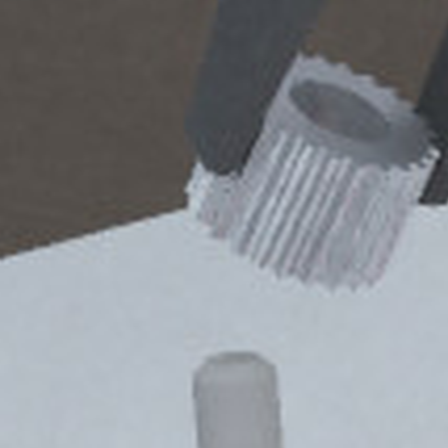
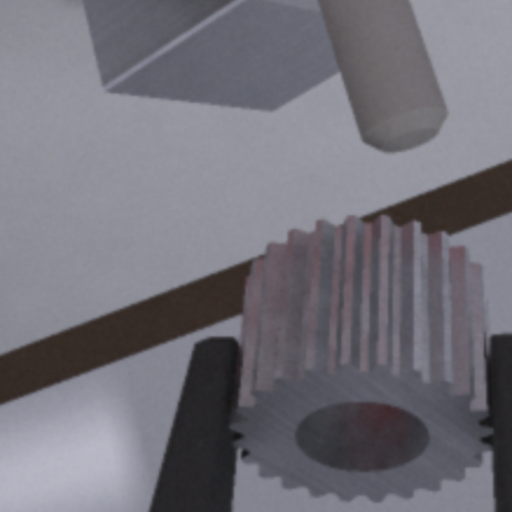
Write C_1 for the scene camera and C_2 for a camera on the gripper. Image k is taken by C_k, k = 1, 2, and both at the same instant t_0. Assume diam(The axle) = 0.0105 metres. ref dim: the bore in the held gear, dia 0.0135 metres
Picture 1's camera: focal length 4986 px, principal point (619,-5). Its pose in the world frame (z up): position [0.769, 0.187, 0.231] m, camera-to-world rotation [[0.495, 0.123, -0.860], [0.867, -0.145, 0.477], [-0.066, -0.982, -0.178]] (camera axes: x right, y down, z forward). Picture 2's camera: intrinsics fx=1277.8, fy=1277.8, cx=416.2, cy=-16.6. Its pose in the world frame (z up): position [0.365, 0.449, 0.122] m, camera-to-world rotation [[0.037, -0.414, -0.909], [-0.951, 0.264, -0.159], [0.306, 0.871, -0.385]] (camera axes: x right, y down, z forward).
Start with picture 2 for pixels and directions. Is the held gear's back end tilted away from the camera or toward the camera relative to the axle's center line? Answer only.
toward
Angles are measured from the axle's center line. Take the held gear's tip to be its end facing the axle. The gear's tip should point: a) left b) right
a
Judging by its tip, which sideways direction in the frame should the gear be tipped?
Left
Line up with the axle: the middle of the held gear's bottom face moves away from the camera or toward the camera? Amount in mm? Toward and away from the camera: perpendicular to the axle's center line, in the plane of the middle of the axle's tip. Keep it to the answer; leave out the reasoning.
1 mm toward
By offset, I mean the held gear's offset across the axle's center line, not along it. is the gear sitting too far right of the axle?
no
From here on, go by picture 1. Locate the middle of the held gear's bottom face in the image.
(286,228)
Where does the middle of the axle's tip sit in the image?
(233,358)
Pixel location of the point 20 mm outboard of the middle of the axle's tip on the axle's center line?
(220,199)
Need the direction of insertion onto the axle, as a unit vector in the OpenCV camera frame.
[0.07, 0.98, 0.18]
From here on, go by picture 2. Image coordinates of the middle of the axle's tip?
(409,140)
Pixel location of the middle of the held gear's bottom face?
(367,290)
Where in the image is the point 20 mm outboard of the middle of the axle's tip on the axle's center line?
(465,310)
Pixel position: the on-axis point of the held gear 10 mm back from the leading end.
(364,371)
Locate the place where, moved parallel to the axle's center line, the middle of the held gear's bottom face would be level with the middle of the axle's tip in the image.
(330,169)
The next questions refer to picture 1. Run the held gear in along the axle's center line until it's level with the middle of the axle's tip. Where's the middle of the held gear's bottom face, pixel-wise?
(295,341)
